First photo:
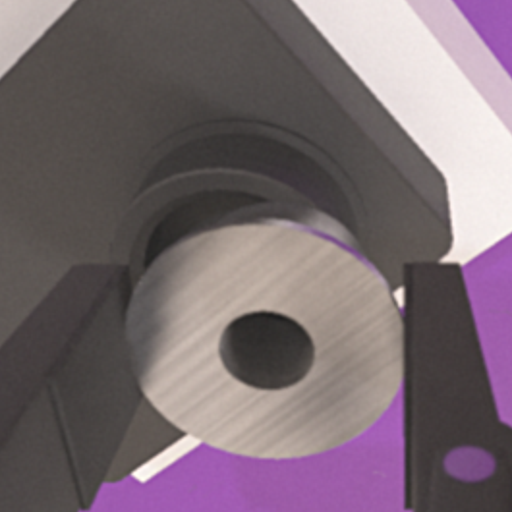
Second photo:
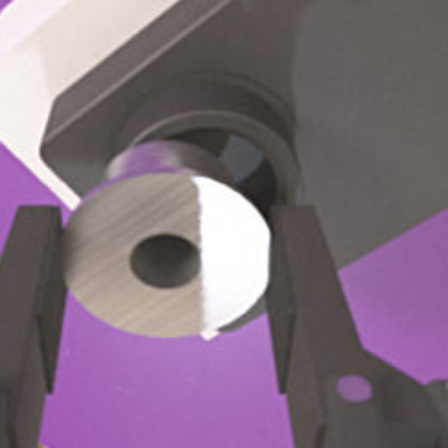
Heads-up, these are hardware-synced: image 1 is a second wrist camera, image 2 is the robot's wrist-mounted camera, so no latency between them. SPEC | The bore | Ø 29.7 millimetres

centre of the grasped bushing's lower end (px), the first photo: (282, 284)
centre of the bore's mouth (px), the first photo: (232, 282)
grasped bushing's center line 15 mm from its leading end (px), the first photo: (270, 334)
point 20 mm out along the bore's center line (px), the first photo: (208, 356)
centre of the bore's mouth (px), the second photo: (207, 199)
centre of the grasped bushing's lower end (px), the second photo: (167, 201)
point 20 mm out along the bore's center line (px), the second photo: (211, 256)
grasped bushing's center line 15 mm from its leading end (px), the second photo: (166, 247)
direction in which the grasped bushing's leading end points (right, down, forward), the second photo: [0.02, -0.60, 0.80]
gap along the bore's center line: 1 mm
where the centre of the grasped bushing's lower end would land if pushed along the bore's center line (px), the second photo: (167, 199)
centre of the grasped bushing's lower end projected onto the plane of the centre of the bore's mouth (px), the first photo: (283, 281)
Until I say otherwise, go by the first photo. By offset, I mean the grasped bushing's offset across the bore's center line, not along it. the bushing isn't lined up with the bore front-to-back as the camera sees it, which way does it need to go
back, away from the camera
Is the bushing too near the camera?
Yes
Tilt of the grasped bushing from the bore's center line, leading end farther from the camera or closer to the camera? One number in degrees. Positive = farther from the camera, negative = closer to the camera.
3.2
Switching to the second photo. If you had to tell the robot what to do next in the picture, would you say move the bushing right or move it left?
I'd say move it right.
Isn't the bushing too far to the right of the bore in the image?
No
